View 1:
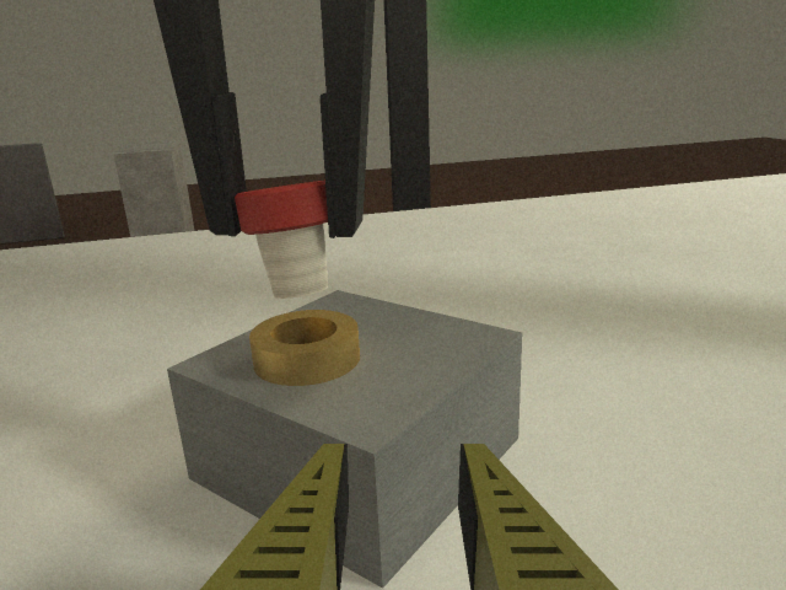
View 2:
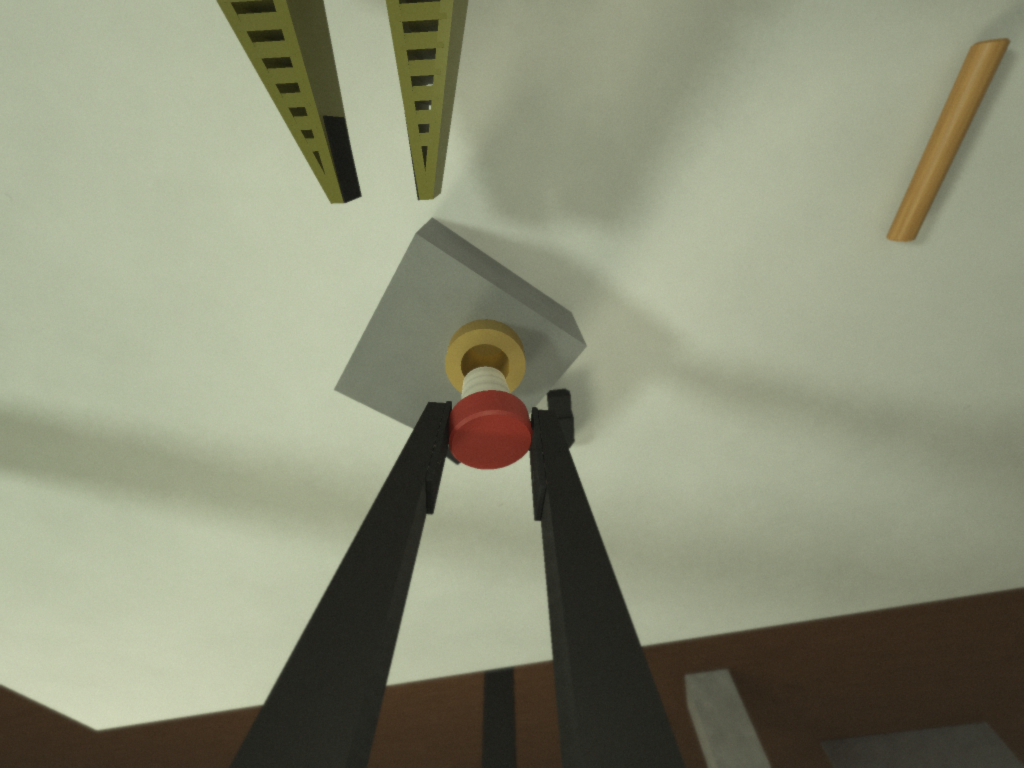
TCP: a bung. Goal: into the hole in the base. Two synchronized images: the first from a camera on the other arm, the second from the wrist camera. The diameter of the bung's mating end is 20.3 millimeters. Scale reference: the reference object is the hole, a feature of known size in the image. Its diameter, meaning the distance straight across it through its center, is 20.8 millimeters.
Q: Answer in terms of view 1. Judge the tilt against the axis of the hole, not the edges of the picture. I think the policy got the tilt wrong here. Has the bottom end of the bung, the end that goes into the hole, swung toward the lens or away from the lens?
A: toward
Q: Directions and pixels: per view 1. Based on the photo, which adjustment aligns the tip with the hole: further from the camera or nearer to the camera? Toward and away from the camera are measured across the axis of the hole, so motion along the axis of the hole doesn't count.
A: nearer
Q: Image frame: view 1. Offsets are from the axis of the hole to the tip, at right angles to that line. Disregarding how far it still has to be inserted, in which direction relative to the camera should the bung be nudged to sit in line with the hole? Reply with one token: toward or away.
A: toward
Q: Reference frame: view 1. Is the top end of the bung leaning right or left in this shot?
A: Left.
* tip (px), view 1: (300, 291)
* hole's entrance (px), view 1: (304, 330)
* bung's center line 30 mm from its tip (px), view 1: (283, 194)
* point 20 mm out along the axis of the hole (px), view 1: (297, 270)
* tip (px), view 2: (484, 384)
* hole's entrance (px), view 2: (485, 366)
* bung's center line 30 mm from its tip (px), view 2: (491, 438)
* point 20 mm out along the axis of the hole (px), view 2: (483, 391)
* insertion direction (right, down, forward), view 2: [-0.02, -0.52, 0.85]
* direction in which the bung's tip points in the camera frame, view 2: [-0.12, -0.63, 0.77]
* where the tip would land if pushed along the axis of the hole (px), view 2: (485, 368)
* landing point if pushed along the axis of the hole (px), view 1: (304, 328)
